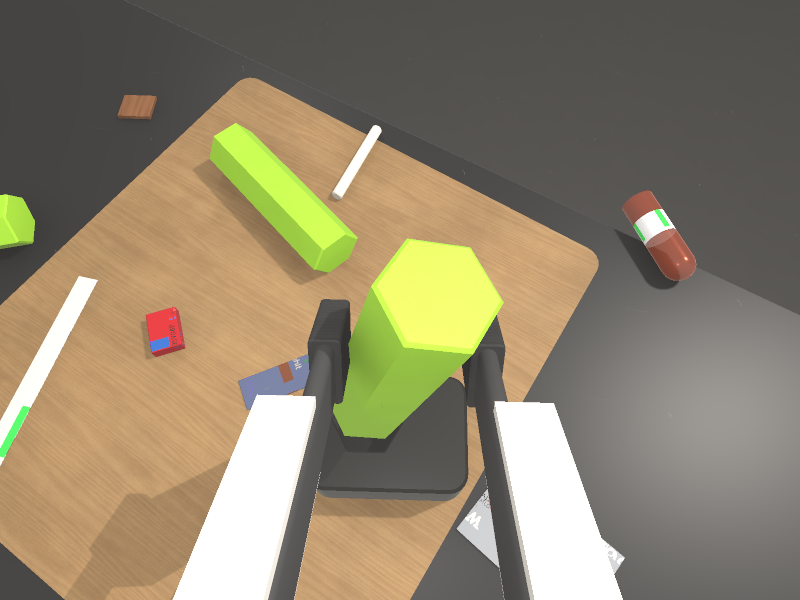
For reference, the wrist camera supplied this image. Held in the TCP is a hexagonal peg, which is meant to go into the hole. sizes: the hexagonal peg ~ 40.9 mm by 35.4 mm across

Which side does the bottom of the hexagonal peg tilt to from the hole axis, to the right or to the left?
left
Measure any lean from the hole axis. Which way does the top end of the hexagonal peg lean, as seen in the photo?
Right
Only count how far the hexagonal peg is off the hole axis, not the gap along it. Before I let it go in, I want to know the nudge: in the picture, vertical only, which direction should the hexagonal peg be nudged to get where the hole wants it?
Up
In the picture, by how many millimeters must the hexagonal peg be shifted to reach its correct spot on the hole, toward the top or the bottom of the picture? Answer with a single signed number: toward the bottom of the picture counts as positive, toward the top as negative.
-3 mm
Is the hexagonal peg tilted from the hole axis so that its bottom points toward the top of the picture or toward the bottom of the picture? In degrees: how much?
1° up
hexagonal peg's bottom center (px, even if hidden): (366, 402)
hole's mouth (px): (367, 420)
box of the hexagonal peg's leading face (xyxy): [331, 370, 400, 436]
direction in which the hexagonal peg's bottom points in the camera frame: [-0.22, 0.40, 0.89]
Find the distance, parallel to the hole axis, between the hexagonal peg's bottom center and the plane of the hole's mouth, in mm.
Hard to tell from nearly end-on: about 37 to 72 mm. A side view would help.
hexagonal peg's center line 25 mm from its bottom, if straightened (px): (363, 388)
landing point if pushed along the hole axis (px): (371, 425)
